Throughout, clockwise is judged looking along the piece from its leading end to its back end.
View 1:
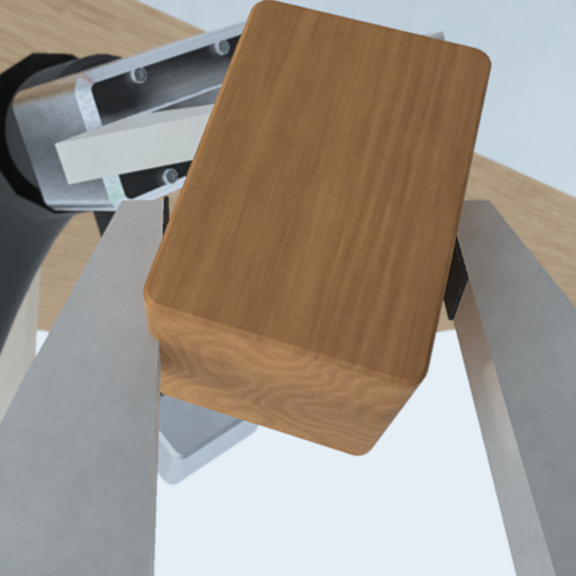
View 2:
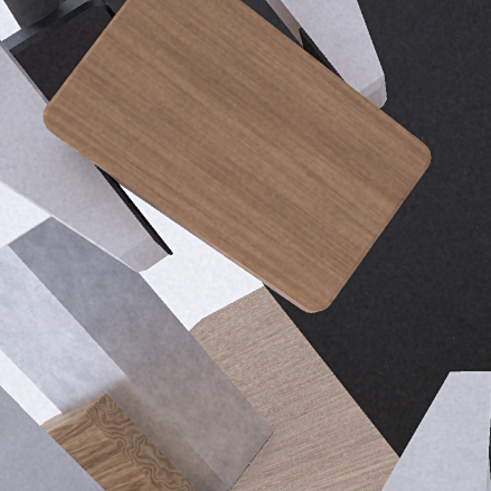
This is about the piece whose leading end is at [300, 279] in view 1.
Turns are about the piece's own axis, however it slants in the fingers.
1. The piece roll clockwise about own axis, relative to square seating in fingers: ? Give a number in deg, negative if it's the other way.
-18
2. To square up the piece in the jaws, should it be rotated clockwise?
Yes
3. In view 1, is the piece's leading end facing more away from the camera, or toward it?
Away
